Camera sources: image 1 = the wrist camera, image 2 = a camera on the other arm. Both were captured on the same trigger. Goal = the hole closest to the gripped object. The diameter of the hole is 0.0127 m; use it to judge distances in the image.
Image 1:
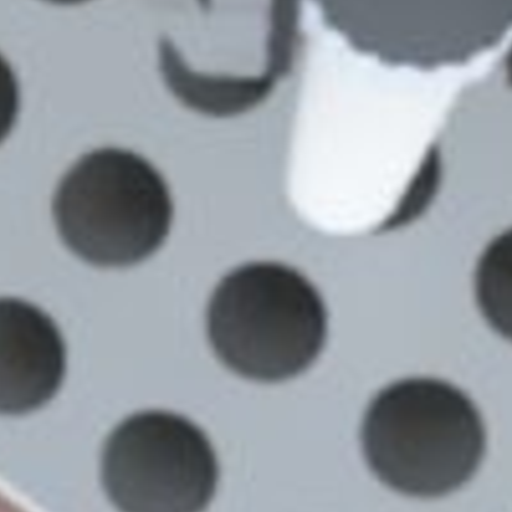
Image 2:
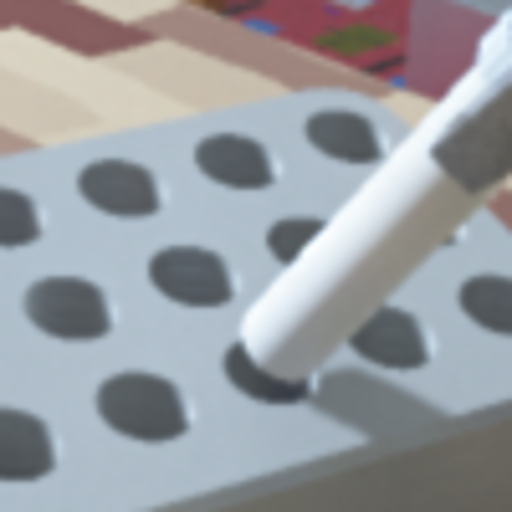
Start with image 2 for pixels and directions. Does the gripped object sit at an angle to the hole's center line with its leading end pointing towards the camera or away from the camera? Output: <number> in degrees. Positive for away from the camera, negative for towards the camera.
13.3

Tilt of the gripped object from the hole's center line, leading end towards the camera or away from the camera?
away

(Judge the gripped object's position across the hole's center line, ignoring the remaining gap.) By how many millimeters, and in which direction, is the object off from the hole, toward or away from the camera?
3.2 mm away from the camera
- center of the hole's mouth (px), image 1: [377, 169]
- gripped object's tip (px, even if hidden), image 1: [343, 175]
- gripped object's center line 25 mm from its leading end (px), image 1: [363, 119]
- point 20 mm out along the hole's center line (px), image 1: [357, 200]
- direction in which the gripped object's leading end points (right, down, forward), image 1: [-0.01, 0.23, 0.97]
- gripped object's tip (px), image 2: [280, 344]
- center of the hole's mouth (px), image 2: [270, 370]
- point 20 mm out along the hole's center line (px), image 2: [305, 254]
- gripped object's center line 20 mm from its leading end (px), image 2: [351, 270]
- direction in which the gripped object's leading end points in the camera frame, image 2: [-0.38, 0.48, 0.79]
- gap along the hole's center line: 2.0 mm
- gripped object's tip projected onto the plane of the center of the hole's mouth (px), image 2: [277, 355]
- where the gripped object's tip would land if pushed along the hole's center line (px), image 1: [345, 172]

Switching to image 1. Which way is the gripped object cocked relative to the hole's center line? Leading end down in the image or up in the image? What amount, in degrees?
18.9 degrees down

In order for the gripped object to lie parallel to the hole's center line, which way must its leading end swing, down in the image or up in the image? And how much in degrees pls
18.9 degrees up

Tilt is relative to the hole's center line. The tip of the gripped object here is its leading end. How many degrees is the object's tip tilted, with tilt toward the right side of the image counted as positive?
-9.4°
